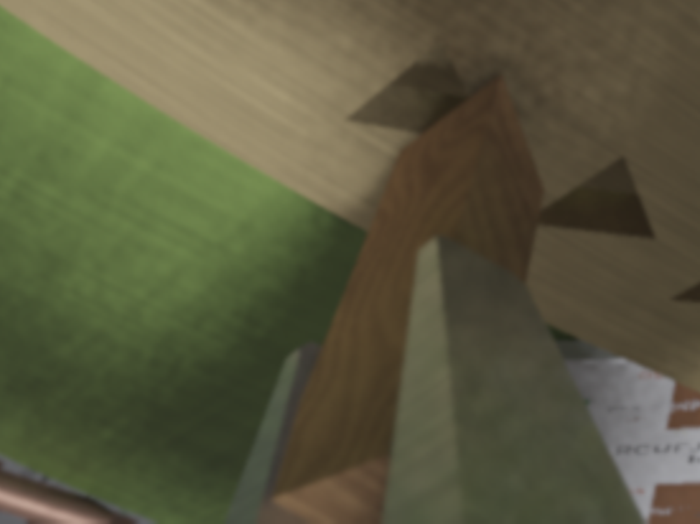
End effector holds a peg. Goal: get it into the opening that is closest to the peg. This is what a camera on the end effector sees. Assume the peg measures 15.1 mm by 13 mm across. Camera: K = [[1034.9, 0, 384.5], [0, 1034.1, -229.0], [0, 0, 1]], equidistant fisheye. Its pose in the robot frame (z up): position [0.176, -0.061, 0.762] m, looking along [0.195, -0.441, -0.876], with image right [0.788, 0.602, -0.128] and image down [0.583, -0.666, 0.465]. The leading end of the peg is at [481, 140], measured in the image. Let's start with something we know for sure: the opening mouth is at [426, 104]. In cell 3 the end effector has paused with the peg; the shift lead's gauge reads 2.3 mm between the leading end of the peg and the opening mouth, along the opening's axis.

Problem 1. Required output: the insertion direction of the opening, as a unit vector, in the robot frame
[0.00, 0.00, -1.00]

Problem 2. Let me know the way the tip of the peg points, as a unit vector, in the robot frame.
[0.18, -0.03, -0.98]

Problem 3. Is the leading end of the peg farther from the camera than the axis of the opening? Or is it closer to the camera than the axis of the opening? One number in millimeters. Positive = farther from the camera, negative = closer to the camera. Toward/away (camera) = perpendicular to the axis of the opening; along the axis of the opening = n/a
+1.9

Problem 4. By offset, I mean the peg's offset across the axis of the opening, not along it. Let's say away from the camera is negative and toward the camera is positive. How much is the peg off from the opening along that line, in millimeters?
-1.9 mm

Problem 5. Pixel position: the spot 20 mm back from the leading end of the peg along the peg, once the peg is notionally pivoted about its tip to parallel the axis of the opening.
[466, 310]

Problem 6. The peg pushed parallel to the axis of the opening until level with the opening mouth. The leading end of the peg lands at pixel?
[482, 123]

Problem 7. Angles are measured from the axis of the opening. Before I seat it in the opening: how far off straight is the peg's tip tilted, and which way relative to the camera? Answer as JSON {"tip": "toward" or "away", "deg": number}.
{"tip": "away", "deg": 7}

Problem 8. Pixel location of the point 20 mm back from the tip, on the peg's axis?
[438, 288]

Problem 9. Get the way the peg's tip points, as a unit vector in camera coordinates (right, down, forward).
[0.25, -0.33, 0.91]

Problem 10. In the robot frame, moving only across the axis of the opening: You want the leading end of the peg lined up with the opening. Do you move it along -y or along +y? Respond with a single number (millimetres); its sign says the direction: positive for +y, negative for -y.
-1.8

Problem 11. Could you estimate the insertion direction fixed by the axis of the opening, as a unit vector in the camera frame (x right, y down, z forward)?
[0.13, -0.46, 0.88]

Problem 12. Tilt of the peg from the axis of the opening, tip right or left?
Right

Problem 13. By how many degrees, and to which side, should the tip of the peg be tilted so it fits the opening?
7° to the left

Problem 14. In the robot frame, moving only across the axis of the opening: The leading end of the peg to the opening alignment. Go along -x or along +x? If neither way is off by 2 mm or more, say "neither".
-x

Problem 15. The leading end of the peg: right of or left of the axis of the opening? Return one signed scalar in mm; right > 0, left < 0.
+5.7

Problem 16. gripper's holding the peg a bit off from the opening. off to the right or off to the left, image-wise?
to the right
